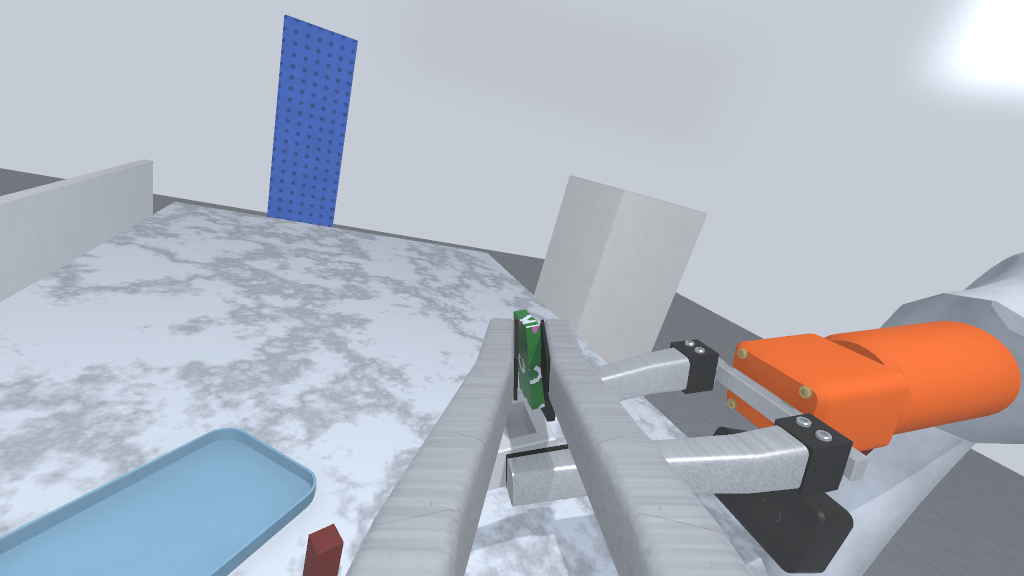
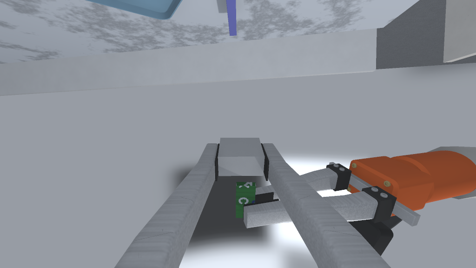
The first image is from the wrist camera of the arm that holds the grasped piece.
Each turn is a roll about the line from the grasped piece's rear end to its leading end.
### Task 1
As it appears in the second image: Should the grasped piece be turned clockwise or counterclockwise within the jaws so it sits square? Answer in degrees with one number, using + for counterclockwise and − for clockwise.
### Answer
17

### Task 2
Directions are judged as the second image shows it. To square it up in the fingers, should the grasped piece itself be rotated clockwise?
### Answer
No
